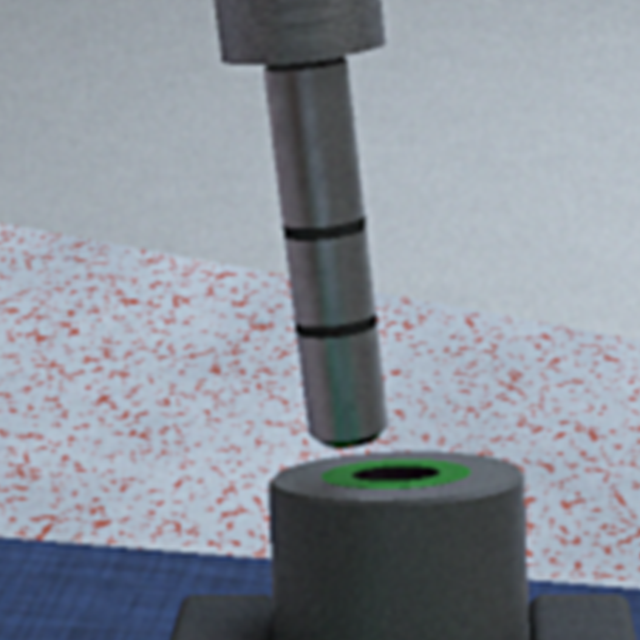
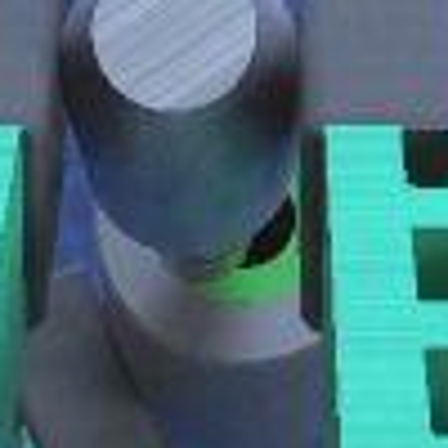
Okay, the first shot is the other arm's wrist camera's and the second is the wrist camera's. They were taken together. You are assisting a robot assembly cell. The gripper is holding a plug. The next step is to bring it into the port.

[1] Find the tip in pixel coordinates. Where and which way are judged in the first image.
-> (350, 439)

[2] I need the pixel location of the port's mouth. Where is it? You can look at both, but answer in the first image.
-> (396, 474)

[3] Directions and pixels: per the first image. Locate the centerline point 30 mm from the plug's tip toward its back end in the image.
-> (303, 52)

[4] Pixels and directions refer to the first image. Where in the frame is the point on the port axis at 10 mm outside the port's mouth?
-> (392, 347)

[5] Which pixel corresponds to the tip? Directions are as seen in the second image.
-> (202, 237)

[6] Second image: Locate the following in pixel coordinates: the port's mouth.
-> (244, 217)

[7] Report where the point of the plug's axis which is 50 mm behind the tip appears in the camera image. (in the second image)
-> (179, 71)

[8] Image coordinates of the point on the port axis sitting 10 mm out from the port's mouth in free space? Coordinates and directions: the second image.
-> (243, 167)

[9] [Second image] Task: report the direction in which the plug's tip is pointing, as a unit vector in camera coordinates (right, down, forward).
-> [-0.01, 0.36, 0.93]

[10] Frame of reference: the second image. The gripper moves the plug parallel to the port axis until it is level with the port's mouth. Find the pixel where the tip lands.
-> (203, 251)

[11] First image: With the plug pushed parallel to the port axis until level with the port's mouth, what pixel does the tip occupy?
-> (351, 477)

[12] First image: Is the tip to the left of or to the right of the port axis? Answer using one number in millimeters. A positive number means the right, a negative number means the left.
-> -3

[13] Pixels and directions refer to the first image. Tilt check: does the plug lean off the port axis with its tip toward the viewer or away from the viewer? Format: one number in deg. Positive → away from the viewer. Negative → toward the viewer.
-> 7

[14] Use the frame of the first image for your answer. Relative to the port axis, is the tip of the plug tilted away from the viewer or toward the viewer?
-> away

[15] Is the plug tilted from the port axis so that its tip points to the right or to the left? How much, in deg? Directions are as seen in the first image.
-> right, 4 degrees
